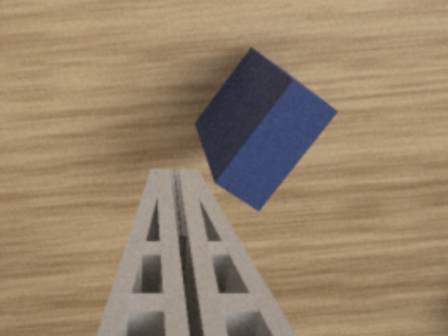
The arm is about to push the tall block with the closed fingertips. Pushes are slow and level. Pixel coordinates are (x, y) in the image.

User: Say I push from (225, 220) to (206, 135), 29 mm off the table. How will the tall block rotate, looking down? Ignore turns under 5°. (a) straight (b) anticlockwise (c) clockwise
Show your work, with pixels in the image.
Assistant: In the image, it goes mostly up.
The center of mass is at (254, 118). Projected to the push's height, it's at (248, 110).
The push's line passes left of the center of mass.
Pushing up, left of the center of mass, turns it clockwise.
Answer: c
